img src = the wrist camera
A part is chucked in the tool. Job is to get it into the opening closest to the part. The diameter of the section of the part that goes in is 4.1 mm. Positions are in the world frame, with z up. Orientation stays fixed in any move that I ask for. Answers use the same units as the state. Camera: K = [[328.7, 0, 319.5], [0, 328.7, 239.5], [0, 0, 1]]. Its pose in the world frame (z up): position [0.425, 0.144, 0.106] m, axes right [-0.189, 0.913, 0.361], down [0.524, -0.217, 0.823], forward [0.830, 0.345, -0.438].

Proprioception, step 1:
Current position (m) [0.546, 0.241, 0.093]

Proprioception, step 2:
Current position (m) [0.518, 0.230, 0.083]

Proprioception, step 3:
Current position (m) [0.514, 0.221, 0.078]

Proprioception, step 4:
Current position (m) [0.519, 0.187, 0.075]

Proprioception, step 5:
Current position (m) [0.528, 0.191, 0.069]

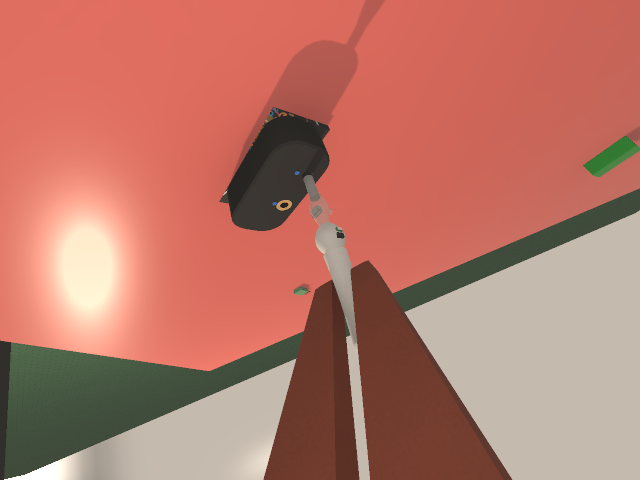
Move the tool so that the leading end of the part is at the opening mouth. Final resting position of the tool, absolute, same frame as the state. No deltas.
[0.528, 0.191, 0.067]
